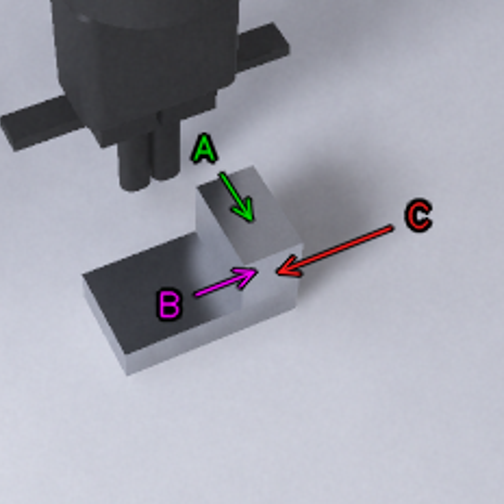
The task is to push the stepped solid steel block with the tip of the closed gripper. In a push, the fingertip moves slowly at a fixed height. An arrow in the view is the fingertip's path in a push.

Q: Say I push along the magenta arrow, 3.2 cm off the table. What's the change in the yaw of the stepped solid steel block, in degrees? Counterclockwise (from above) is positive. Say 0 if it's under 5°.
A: 27
